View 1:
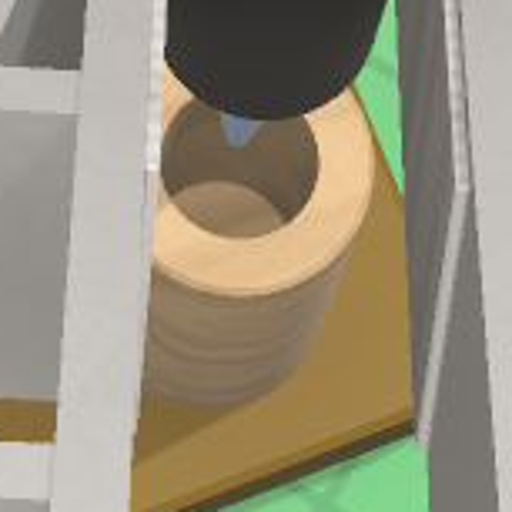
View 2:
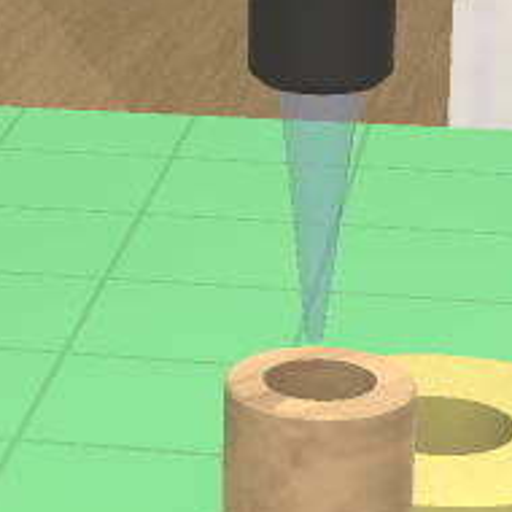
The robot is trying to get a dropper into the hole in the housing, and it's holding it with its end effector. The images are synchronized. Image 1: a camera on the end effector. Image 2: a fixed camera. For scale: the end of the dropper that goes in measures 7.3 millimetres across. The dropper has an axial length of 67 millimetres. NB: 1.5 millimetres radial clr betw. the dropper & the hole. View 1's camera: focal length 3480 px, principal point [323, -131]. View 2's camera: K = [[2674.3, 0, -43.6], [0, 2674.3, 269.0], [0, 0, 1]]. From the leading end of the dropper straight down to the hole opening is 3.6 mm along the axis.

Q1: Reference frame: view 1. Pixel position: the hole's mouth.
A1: [239, 161]
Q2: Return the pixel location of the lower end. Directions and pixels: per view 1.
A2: [237, 135]
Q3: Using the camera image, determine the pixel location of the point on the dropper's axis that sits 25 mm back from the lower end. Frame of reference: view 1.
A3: [264, 15]
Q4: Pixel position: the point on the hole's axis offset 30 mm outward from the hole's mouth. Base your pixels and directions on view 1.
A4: [272, 20]
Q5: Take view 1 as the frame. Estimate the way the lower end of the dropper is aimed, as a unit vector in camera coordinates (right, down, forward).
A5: [-0.08, 0.34, 0.94]
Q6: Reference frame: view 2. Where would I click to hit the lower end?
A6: [314, 340]
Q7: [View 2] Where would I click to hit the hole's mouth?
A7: [320, 379]
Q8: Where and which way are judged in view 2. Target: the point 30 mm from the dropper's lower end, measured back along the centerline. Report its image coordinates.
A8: [321, 18]
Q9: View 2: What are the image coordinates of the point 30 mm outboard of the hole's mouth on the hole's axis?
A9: [328, 59]
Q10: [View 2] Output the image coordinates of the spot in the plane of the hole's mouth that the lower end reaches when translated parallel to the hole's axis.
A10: [313, 377]
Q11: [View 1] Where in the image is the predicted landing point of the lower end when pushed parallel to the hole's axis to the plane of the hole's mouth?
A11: [234, 150]
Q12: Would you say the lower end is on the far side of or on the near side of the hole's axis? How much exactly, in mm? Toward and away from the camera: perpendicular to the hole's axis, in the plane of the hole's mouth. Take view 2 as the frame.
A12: Far side, 0.5 mm
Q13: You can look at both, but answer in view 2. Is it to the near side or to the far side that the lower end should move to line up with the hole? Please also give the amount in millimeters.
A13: Near side, 0.5 mm
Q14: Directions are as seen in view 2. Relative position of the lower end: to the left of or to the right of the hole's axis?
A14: Left
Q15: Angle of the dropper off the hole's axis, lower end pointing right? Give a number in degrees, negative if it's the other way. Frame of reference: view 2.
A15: +0.1
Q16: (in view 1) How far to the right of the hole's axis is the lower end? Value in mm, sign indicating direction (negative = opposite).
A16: -0.5
